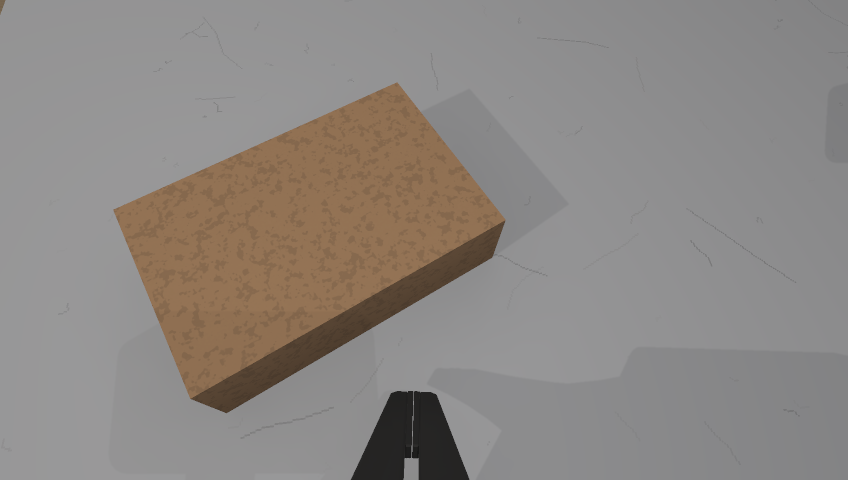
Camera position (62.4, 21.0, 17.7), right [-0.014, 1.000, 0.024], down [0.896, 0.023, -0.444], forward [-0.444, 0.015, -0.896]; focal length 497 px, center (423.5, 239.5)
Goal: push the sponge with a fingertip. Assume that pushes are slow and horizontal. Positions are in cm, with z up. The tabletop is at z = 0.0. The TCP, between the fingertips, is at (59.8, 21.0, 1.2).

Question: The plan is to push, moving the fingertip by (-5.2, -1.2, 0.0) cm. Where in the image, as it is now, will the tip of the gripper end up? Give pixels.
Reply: (383, 250)

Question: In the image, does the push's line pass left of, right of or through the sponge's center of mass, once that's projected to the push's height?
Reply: Right of it

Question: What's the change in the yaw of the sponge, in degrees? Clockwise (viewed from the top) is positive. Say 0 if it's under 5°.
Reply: -15

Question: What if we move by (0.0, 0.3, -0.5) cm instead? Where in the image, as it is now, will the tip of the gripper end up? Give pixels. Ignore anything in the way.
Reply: (422, 399)

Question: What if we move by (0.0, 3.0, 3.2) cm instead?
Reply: (528, 379)

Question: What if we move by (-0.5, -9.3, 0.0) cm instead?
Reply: (126, 376)

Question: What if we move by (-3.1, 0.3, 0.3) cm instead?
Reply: (424, 302)
